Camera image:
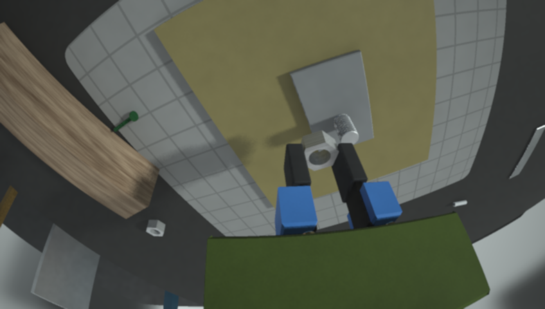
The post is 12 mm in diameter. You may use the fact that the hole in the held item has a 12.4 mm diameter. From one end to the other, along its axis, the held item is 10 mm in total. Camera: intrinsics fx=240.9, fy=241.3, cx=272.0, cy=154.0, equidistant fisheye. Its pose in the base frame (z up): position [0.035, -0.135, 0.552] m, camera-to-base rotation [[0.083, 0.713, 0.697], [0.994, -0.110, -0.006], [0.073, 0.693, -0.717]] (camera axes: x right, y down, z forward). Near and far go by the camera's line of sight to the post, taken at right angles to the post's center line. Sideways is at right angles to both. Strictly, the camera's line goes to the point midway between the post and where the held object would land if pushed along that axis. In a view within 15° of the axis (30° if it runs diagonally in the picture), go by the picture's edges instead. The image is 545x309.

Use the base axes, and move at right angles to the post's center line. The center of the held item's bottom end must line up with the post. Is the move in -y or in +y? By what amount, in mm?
21.0 mm +y
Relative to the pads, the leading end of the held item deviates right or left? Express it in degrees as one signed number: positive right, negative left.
1
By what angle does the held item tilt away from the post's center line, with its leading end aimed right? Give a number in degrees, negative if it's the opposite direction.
1
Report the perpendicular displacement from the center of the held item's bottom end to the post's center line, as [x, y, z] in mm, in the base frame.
[-0.2, 21.0, 0.0]
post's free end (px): (349, 139)
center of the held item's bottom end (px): (316, 144)
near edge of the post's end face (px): (347, 132)
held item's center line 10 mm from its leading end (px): (319, 157)
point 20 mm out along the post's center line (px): (360, 163)
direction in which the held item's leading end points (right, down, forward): [-0.06, -0.70, 0.71]
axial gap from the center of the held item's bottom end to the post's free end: 1.6 mm
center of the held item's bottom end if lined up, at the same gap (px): (350, 140)
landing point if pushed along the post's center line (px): (315, 142)
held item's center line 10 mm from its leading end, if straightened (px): (320, 157)
